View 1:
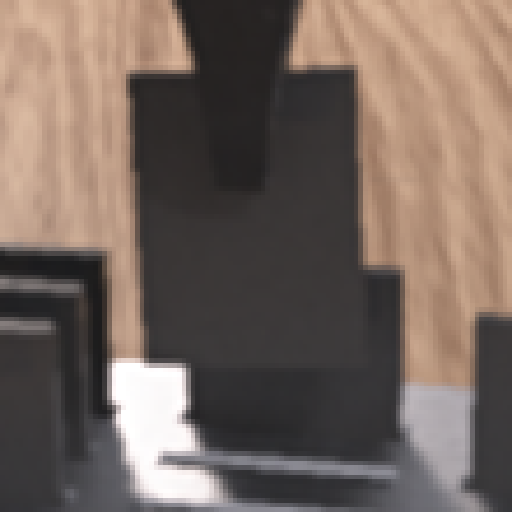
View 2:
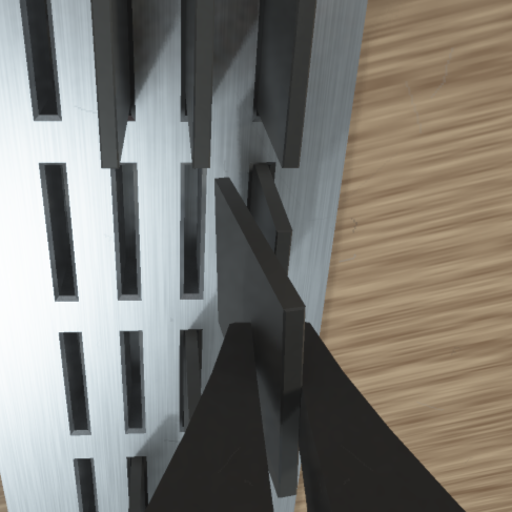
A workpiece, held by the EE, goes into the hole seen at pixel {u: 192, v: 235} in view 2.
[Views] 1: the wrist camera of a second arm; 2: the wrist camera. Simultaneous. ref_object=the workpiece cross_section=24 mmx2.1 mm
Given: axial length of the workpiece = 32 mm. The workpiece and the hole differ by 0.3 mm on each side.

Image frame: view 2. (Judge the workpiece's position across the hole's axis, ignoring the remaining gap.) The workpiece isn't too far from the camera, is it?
No, it isn't.

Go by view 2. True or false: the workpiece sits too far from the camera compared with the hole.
False

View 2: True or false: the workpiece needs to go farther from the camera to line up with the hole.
True

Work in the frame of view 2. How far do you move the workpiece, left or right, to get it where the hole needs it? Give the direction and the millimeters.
4.4 mm left

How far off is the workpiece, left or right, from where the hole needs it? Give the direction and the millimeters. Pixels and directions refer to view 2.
4.4 mm right

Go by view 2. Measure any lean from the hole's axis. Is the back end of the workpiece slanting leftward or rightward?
It slants rightward.

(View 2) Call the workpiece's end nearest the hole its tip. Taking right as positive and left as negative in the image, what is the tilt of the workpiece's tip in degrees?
-7°

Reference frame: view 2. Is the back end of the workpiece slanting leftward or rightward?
It slants rightward.

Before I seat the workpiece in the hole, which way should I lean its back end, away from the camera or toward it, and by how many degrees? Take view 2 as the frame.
Away from the camera, by 3 degrees.

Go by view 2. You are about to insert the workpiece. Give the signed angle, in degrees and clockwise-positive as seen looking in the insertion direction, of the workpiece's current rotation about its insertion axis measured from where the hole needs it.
-3°
